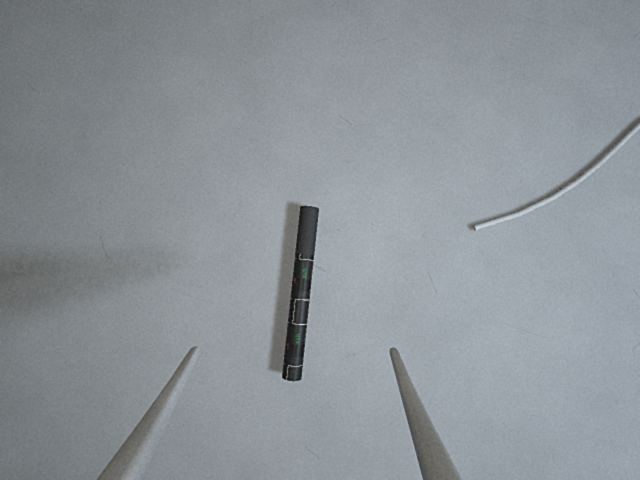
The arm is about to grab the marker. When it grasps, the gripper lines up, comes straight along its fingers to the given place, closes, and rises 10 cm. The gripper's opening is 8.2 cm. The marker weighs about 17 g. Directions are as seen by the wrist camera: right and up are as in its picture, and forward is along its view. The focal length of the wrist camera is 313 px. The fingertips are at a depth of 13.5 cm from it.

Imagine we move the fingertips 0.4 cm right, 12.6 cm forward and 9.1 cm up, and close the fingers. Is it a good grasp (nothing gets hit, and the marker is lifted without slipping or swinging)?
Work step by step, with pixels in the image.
Open fingertips: (262, 187) and (361, 188)
Their height above the table: 1.5 cm
Way in: clear.
Between the pads: nothing. They close 1.1 cm to the side of it.
Answer: No

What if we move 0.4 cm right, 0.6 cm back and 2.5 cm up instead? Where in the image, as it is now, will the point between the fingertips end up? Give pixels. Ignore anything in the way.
(304, 295)

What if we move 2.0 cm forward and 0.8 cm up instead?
(298, 319)

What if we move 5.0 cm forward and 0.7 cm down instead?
(301, 331)

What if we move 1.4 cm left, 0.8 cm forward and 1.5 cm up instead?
(265, 311)

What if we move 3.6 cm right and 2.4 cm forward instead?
(368, 333)

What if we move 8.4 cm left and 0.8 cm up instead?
(101, 332)

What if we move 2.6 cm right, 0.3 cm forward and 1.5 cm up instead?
(355, 313)

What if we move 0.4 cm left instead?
(286, 349)
